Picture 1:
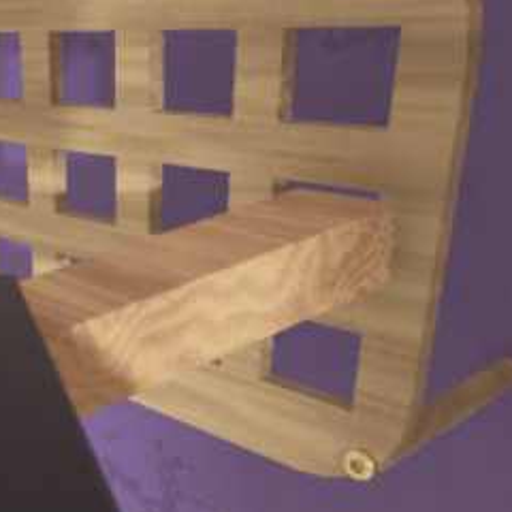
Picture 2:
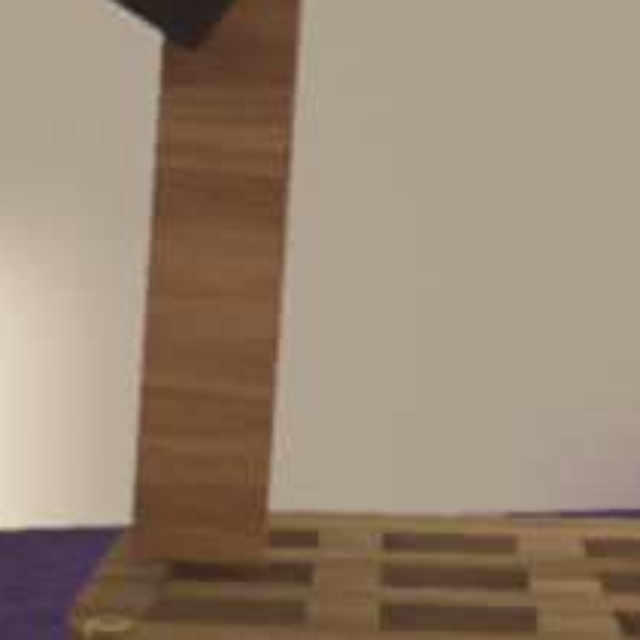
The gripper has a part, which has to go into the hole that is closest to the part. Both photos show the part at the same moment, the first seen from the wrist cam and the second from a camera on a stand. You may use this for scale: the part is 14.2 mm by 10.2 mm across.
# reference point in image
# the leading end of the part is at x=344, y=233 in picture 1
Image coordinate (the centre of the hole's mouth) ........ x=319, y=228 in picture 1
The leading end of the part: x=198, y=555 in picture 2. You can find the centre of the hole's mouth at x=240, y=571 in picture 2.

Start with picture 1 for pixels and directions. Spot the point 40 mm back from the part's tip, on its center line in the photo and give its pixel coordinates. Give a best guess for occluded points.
x=112, y=322
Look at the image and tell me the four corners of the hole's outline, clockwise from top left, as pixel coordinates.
x=272, y=177, x=380, y=192, x=368, y=282, x=266, y=260
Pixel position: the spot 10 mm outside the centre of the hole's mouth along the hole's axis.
x=273, y=245
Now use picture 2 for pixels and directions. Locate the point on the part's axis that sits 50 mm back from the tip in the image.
x=227, y=103
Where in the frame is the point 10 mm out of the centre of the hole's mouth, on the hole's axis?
x=241, y=481
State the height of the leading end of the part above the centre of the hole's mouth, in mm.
1.7 mm
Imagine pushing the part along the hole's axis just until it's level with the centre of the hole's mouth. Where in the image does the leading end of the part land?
x=198, y=570
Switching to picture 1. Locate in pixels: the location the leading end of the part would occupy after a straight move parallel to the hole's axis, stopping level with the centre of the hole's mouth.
x=351, y=230
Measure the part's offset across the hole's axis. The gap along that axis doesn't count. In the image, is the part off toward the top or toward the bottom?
Bottom
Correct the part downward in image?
No
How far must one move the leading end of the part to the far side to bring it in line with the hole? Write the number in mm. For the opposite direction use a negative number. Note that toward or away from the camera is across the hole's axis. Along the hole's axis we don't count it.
+4.4
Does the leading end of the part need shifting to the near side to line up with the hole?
No
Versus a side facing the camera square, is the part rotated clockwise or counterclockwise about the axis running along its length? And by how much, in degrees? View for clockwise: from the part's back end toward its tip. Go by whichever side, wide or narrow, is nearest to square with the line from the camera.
Clockwise, 28.9 degrees
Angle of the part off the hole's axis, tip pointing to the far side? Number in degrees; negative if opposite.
-3.9
